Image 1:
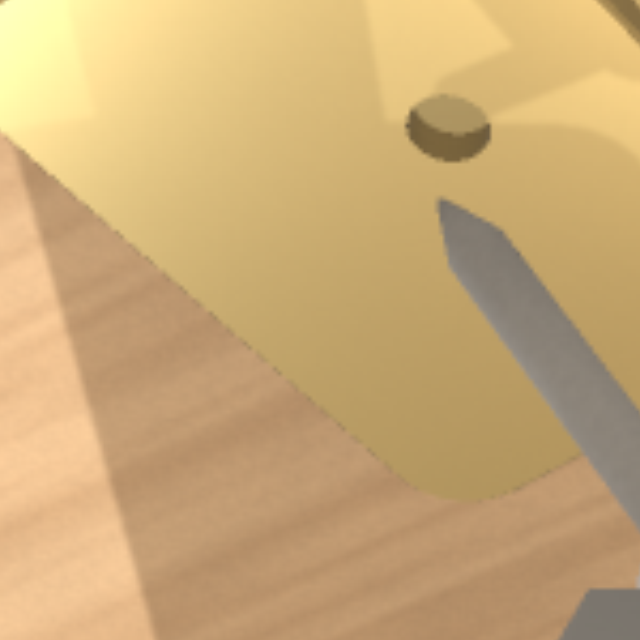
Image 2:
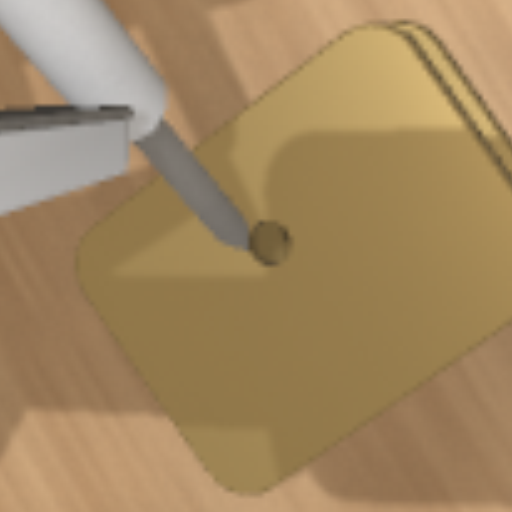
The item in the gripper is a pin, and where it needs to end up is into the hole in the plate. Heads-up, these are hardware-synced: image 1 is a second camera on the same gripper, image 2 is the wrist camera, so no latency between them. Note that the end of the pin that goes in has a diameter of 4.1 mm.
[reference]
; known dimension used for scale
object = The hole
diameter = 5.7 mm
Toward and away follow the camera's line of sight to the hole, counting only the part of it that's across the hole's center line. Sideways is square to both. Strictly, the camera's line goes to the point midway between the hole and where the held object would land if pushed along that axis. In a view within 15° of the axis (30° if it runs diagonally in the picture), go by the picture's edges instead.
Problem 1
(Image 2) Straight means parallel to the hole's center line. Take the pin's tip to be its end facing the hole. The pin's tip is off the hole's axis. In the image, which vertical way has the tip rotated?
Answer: Down
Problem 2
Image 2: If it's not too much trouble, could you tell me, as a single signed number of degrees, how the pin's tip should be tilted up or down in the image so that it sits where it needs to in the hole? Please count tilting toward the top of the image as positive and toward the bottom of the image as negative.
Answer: +28°
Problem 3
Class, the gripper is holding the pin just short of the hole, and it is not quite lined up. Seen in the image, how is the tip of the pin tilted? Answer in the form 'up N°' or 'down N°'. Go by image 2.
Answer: down 28°
